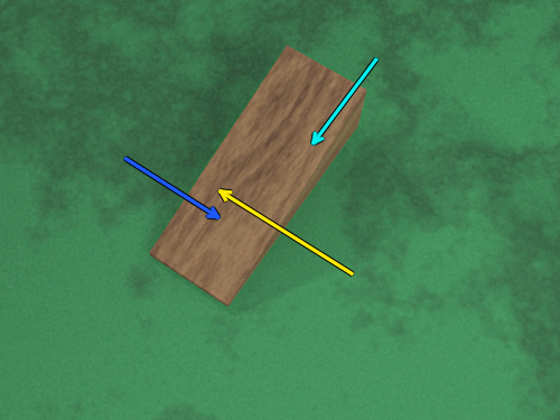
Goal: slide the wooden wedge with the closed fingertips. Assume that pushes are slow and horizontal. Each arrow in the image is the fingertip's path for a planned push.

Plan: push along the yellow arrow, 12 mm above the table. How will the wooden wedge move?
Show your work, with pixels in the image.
The push goes from [351, 273] to [220, 191].
In the image, it goes mostly left.
The center of mass is at [276, 152].
The push's line passes below the center of mass.
Pushing left, below the center of mass, turns it clockwise.
Answer: It slides, and turns clockwise by about 35° (seen from above).
